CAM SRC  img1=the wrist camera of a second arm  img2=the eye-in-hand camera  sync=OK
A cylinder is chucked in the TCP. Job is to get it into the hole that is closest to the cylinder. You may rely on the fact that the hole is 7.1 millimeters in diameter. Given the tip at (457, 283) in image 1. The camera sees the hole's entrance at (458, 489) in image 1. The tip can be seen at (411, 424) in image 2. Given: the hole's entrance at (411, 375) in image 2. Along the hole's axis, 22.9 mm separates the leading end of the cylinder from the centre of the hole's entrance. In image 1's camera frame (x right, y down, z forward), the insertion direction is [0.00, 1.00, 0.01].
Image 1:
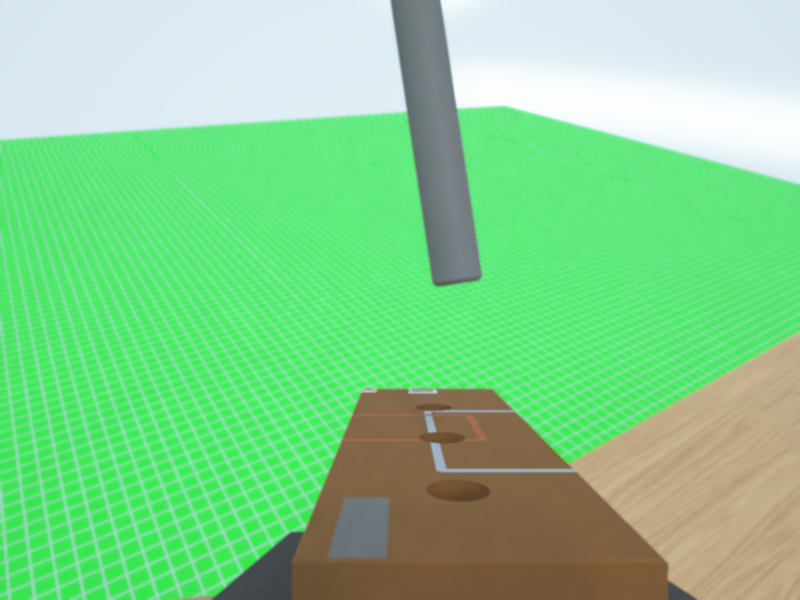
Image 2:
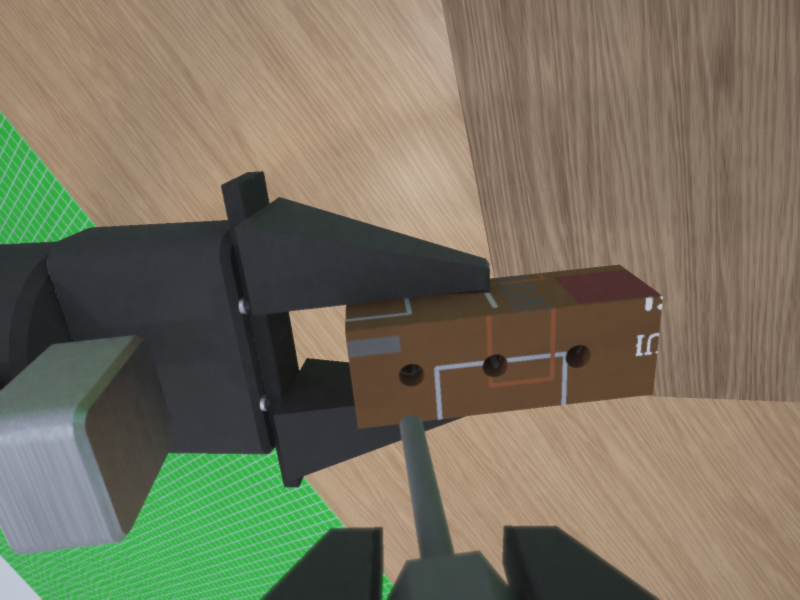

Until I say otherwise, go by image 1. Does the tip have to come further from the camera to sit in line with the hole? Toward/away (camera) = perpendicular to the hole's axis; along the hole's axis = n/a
yes

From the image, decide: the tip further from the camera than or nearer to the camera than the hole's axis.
nearer

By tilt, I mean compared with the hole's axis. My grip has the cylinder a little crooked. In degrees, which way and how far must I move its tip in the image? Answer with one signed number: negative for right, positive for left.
9°

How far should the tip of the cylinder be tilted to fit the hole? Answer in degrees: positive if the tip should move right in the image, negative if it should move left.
-9°

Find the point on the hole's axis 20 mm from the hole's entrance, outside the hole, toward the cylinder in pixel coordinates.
(458, 310)

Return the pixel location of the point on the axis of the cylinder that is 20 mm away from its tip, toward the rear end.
(430, 99)

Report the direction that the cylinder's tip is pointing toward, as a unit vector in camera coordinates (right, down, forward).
[0.15, 0.99, -0.01]

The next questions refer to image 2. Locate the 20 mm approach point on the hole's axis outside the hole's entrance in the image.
(419, 417)

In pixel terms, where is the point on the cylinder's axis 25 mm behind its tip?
(422, 483)

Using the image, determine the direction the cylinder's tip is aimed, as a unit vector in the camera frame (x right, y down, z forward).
[-0.07, -0.24, 0.97]

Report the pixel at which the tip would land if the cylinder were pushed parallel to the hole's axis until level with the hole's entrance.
(403, 375)

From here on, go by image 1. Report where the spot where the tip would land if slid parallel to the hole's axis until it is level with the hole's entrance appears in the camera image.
(457, 497)

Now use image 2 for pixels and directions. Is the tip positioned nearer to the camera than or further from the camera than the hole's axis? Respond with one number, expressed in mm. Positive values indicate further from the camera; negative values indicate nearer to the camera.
-0.4

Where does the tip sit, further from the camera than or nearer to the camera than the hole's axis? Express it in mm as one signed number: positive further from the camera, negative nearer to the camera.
-0.4
